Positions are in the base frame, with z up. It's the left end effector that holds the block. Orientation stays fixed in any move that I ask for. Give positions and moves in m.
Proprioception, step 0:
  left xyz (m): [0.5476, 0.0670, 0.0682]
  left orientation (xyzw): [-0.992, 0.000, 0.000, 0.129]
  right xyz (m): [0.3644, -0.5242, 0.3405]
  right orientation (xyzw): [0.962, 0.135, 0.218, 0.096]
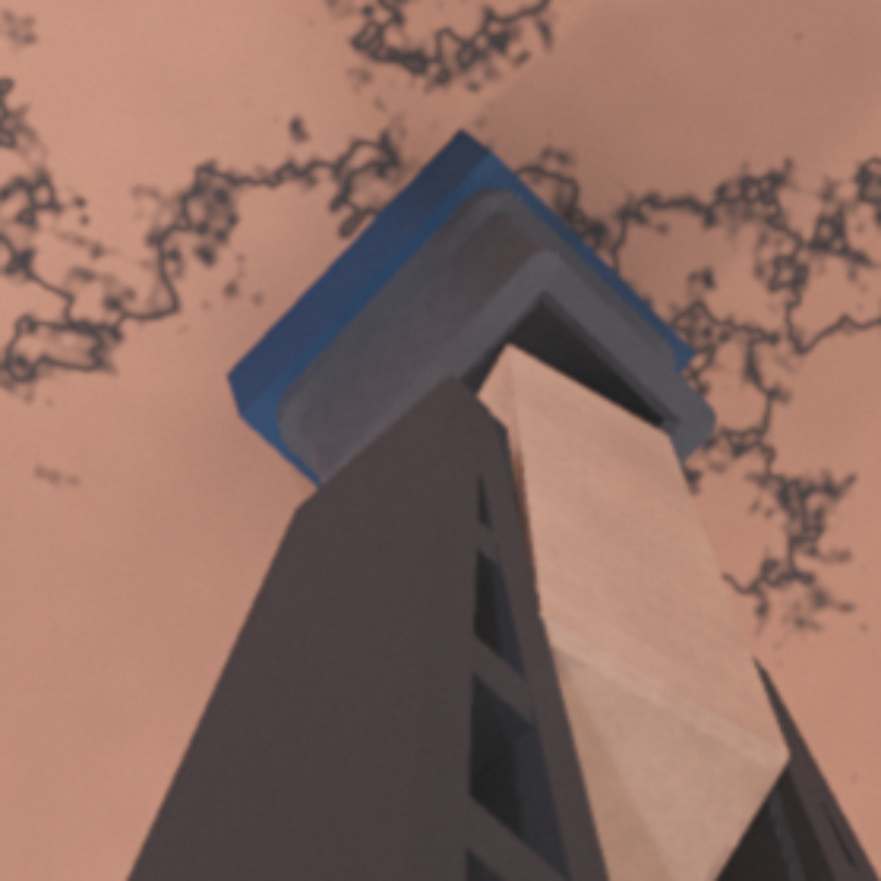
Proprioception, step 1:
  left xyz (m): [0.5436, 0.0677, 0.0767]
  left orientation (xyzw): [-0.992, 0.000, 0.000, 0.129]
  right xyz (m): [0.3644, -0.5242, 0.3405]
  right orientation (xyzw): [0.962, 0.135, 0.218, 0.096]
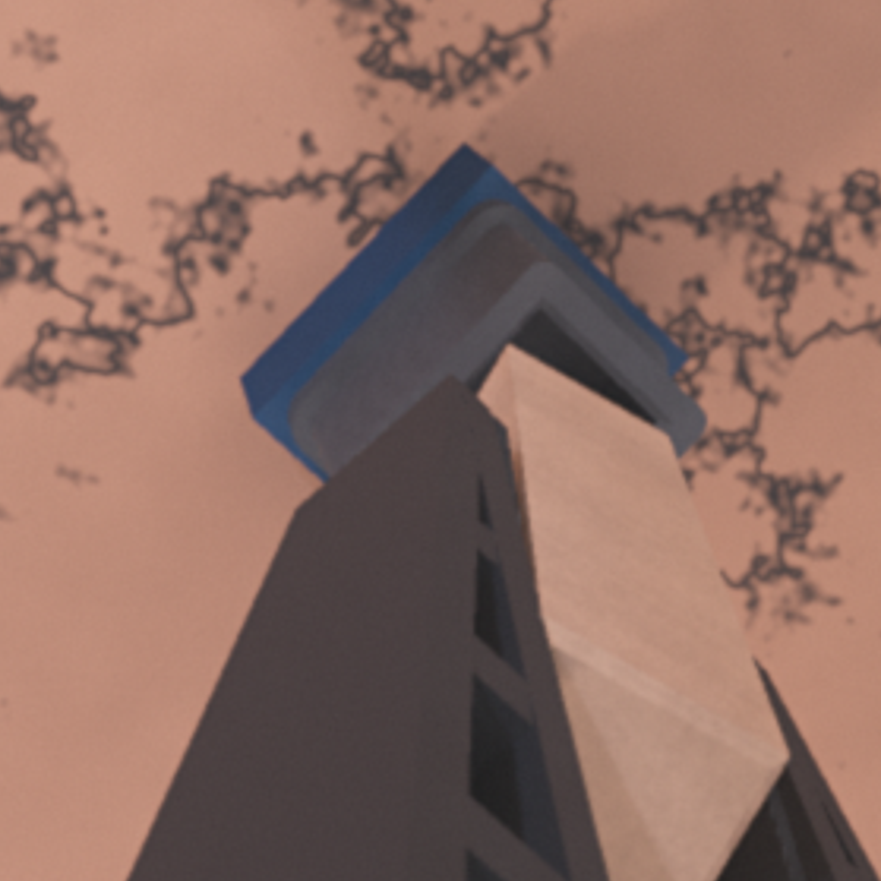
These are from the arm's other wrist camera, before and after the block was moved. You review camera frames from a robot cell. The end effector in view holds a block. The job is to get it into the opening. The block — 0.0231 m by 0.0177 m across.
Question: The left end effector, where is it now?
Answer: [0.5436, 0.0677, 0.0767]
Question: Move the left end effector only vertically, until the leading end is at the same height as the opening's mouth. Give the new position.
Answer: [0.5436, 0.0677, 0.0634]
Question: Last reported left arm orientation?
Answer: [-0.992, 0.000, 0.000, 0.129]
